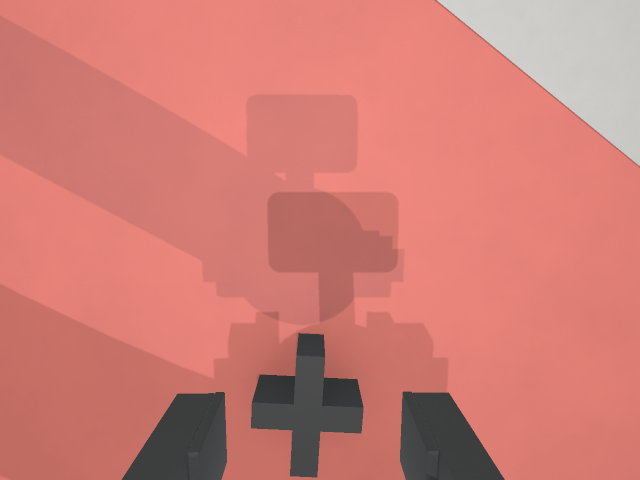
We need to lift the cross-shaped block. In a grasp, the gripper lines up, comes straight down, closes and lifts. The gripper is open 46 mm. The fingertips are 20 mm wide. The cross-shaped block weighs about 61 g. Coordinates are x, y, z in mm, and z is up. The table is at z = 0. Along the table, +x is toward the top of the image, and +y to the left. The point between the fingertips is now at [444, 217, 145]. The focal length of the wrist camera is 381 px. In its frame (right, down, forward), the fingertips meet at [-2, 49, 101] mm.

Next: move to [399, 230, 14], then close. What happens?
It's held firmly, and lifts cleanly.

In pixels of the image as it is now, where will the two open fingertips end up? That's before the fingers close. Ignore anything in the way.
[257, 359] and [331, 359]

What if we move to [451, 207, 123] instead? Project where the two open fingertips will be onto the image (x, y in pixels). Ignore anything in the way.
[272, 364] and [416, 363]

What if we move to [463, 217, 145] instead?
[223, 358] and [403, 358]
